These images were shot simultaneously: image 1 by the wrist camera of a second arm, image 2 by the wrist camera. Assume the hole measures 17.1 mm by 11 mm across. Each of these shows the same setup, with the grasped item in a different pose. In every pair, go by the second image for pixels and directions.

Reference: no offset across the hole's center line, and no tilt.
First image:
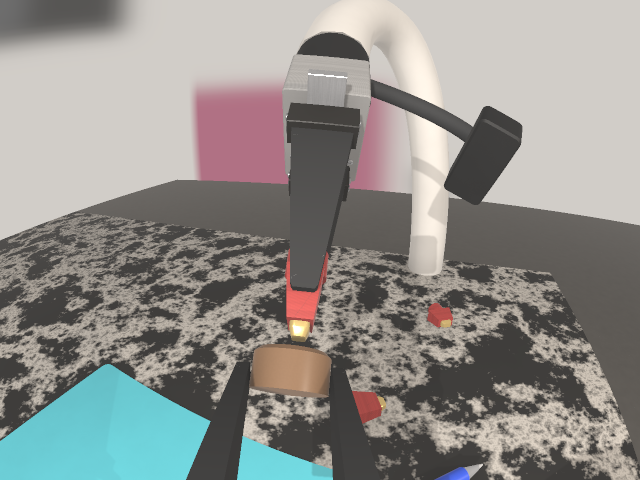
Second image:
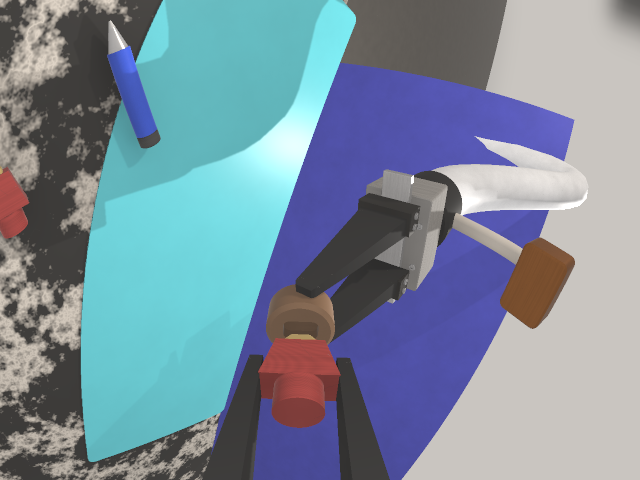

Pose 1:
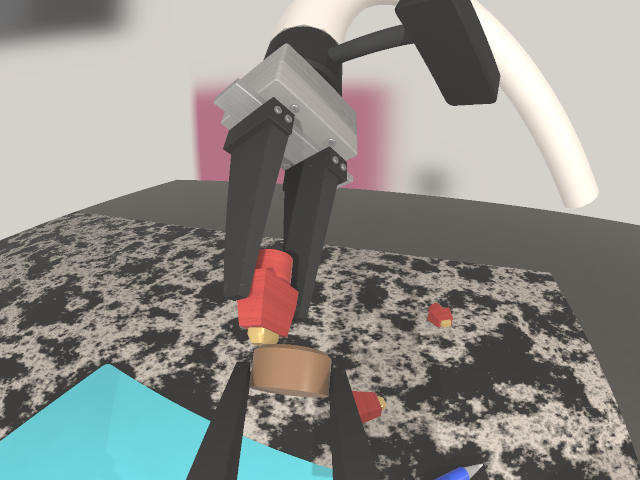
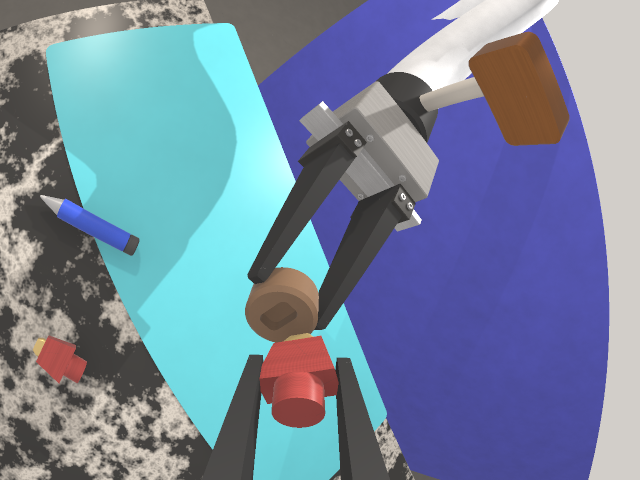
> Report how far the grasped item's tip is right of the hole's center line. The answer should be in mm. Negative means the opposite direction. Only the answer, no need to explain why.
11.6
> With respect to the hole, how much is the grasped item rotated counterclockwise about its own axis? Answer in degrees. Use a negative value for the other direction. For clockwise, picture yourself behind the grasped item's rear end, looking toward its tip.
-27
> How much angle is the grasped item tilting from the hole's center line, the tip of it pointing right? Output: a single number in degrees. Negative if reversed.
-3
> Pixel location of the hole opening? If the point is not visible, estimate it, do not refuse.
(278, 316)
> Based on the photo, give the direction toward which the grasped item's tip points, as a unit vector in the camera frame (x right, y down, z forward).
[-0.03, -0.42, 0.91]

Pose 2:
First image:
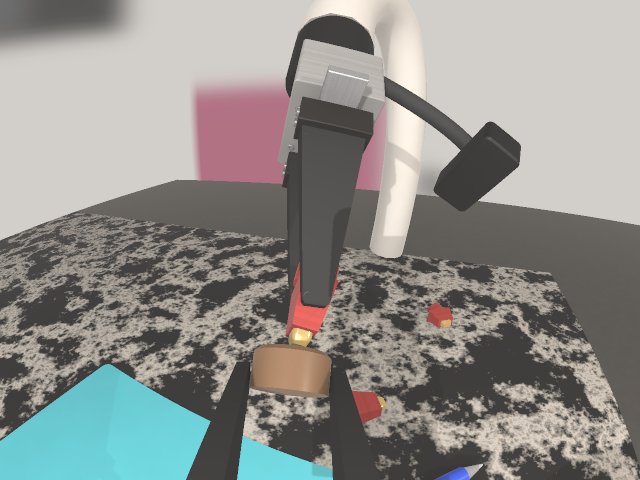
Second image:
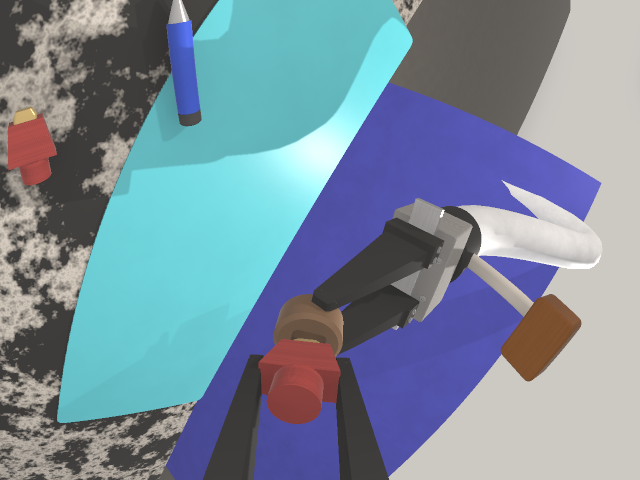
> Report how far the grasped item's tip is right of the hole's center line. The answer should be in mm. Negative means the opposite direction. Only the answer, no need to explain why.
-0.5
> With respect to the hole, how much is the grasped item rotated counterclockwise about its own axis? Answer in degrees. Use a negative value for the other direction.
10
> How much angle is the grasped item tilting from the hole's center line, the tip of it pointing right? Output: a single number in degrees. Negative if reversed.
2
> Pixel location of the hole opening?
(308, 341)
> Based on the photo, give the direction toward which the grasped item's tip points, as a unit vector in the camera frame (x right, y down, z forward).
[0.08, -0.25, 0.97]
